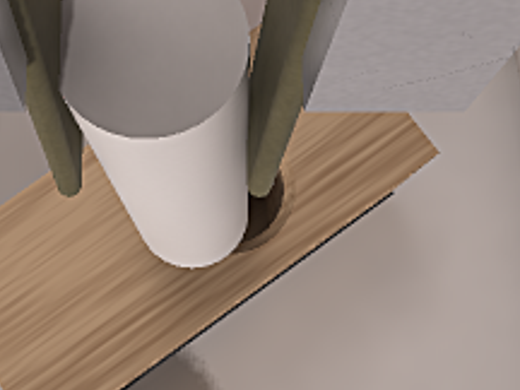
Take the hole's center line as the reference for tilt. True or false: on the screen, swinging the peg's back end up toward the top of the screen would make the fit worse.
True

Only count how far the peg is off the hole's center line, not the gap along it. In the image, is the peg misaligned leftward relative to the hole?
Yes

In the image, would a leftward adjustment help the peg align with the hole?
No

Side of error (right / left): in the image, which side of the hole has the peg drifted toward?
Left

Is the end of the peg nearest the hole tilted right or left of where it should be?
right

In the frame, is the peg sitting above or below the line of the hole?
Below
